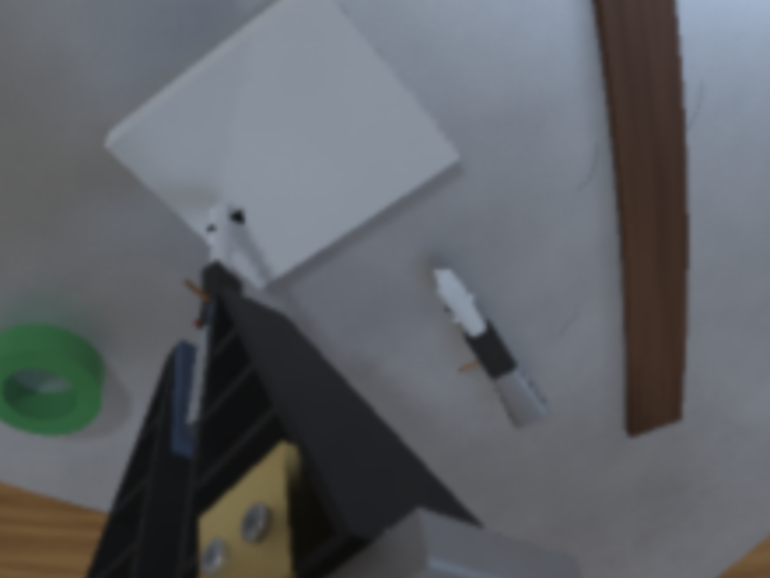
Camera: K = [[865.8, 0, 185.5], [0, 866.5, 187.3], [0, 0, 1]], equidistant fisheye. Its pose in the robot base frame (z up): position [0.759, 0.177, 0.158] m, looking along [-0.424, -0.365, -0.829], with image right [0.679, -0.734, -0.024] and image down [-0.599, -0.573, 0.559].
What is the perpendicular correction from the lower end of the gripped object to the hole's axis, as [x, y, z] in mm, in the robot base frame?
[-0.9, -6.0, 0.0]
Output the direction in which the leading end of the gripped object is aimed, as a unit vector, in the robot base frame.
[0.00, 0.00, -1.00]
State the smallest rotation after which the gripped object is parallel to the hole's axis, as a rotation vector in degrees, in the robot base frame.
[0, 0, 0]
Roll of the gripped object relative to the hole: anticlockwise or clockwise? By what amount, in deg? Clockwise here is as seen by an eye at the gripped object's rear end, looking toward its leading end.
Unclear from this view: somewhere between 16 deg clockwise and 34 deg anticlockwise. A closer look or another angle would help.
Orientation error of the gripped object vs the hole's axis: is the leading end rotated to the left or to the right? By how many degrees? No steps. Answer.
0 deg
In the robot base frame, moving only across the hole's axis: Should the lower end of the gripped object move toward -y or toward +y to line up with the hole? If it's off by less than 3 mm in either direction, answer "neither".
-y
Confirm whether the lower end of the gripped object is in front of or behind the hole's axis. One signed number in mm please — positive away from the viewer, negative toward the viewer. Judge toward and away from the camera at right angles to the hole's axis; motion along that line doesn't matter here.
-5
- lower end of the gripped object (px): [221, 205]
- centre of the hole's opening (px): [237, 217]
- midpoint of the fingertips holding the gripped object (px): [224, 335]
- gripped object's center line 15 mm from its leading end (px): [221, 249]
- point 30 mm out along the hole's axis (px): [241, 309]
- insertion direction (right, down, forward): [0.02, -0.56, 0.83]
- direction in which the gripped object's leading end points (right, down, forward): [0.02, -0.56, 0.83]
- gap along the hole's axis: 3 mm
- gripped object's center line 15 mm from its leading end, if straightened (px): [221, 249]
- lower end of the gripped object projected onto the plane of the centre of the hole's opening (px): [220, 198]
